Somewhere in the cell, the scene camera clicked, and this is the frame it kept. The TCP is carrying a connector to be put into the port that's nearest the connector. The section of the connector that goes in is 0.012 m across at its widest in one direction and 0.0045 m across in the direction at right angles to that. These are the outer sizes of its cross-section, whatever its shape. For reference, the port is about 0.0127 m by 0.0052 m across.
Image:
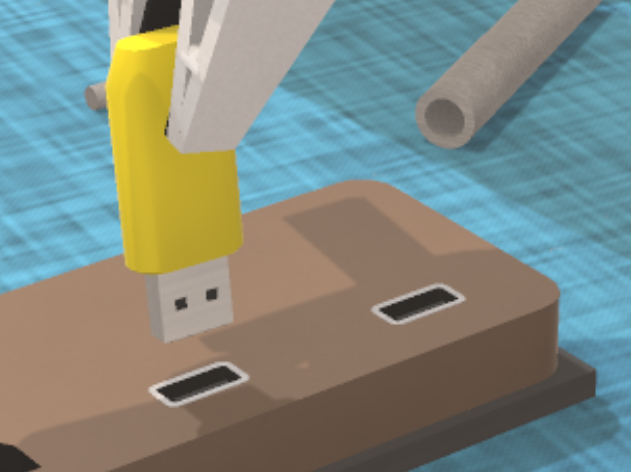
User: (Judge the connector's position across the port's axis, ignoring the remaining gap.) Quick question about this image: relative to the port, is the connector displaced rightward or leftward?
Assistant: It's displaced leftward.
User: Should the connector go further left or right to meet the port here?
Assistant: right
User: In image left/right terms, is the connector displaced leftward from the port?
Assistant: Yes
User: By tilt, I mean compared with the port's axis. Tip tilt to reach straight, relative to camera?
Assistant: 5° away from the camera.
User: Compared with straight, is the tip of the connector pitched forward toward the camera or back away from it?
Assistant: The tip is pitched forward toward the camera.
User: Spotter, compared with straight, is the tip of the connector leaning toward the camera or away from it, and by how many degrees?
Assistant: Toward the camera, 5°
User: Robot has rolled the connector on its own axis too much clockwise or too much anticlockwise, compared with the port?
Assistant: clockwise
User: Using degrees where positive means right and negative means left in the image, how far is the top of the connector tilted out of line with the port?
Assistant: -3°
